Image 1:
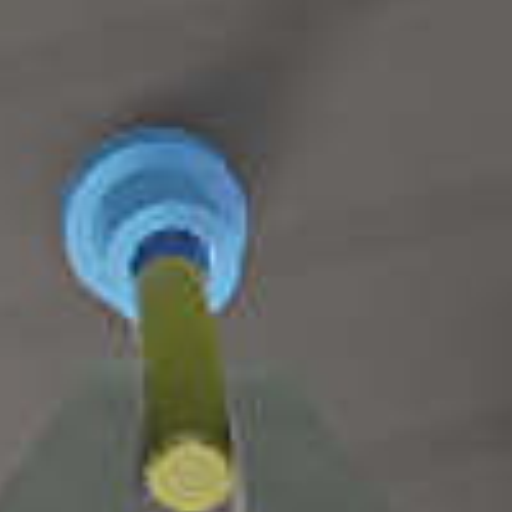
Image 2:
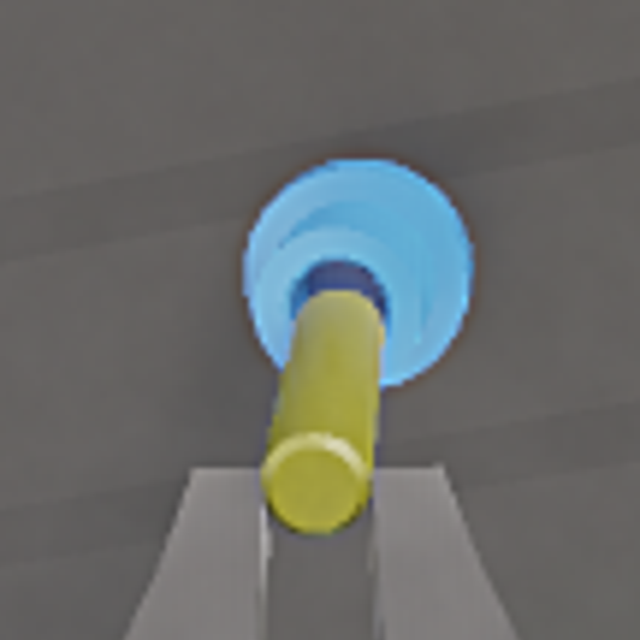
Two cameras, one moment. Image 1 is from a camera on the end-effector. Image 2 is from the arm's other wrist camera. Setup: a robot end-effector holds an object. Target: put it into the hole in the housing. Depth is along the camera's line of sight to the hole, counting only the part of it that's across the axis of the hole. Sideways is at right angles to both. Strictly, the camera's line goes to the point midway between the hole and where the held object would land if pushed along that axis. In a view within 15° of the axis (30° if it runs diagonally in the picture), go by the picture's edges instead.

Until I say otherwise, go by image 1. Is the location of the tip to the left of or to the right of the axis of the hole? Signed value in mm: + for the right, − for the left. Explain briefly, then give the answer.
Tip at [170, 286], hole at [171, 266]
Gap along the axis ≈ 4.0 mm
Pushed straight in, it lands at [161, 265]
Its miss has a component of 8.8 px to the left
Scale that way ≈ 13.34 px/mm
Offset = 8.8 / 13.34 = 0.7 mm
So: -0.7
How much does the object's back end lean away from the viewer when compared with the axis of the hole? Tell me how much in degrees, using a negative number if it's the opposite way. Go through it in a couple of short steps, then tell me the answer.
If it were straight, the object would be seen about 26° from end-on
It's seen about 24° from end-on
Its back end leans 26 - 24 = 2° toward the viewer, so its tip points away from the viewer
So: -2
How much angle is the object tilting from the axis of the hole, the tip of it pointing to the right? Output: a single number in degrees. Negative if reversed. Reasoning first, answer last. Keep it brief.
Tip at [170, 286]
20 mm back along its center line: [184, 414]
If it were straight, that would be at [219, 415]
The difference has a component of 32.1 px to the left
At about 15.61 px/mm, that's 32.1 / 15.61 = 2.1 mm
Its back end leans asin(2.1 / 20) = 6° that way, so its tip points to the right
So: 6
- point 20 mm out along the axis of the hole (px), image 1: [220, 388]
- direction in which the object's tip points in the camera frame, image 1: [-0.01, -0.26, 0.97]
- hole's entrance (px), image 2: [337, 311]
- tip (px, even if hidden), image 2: [339, 331]
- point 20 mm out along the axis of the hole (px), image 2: [278, 408]
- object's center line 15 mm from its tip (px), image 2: [327, 408]
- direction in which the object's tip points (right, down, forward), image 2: [-0.02, -0.36, 0.93]
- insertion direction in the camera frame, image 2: [0.09, -0.35, 0.93]
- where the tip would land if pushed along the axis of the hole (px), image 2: [349, 313]
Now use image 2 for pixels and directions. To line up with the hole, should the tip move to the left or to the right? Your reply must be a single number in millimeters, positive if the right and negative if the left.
-0.7
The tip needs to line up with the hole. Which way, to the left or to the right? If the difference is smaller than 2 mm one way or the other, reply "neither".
neither
